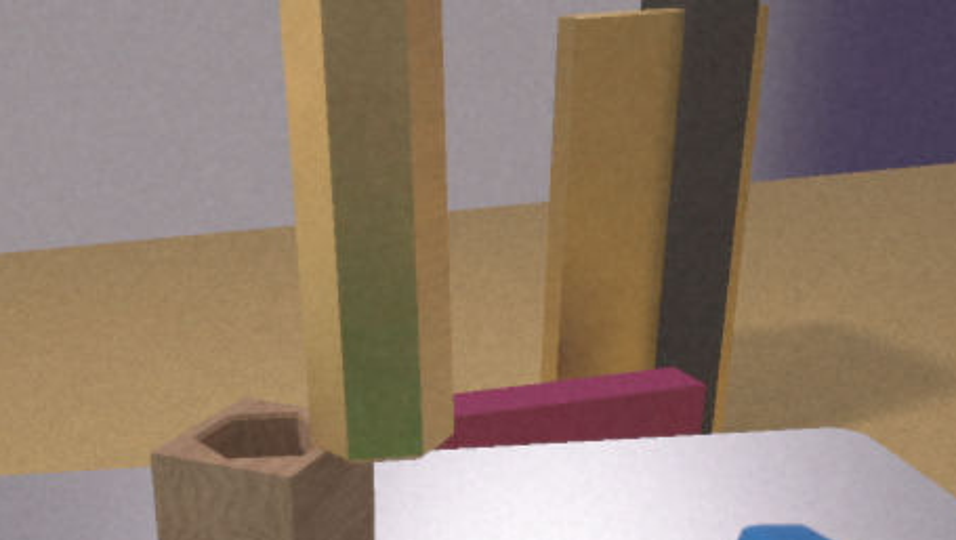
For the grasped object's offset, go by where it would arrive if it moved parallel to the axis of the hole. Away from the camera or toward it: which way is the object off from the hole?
toward
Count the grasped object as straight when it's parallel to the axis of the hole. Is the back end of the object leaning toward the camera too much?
No
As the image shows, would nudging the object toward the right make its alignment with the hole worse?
Yes
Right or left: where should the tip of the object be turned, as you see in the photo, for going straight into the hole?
left
